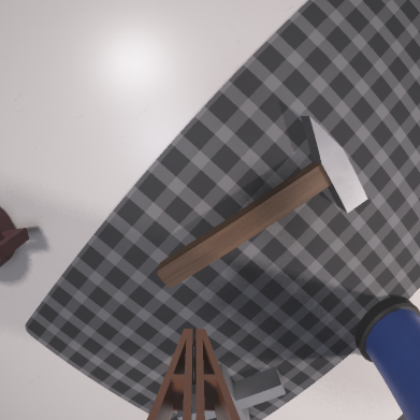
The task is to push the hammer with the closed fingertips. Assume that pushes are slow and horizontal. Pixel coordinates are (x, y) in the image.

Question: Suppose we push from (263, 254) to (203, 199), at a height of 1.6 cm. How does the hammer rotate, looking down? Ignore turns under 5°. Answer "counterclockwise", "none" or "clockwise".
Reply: clockwise
